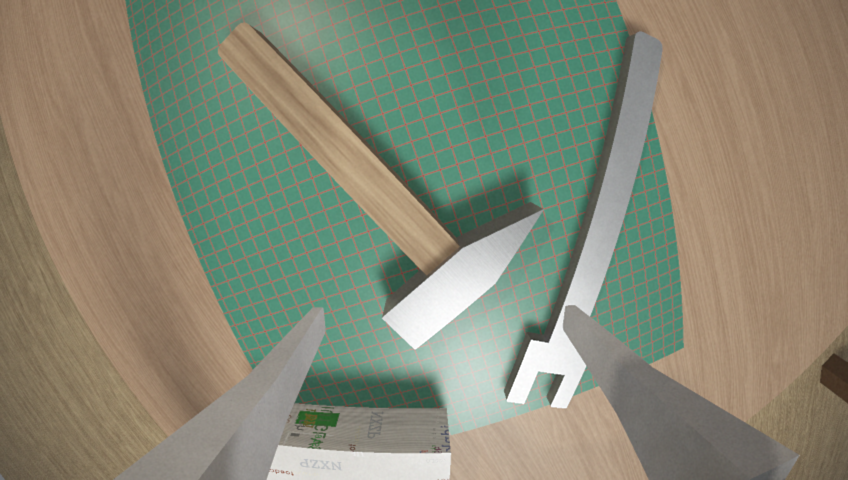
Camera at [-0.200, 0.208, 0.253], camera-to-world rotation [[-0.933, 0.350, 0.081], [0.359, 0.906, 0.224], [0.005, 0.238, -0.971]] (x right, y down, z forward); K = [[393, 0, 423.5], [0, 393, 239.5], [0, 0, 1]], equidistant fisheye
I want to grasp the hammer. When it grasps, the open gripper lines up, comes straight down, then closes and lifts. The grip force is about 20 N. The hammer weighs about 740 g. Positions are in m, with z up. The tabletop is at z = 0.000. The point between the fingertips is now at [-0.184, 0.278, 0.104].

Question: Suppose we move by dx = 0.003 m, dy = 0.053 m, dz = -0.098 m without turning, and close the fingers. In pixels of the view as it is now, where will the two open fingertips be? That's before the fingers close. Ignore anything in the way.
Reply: [386, 325] and [531, 322]

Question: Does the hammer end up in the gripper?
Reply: No

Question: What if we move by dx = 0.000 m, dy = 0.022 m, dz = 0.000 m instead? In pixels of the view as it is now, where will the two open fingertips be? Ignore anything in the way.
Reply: [346, 361] and [573, 356]

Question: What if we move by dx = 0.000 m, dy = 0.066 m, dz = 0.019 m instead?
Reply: [383, 457] and [600, 443]
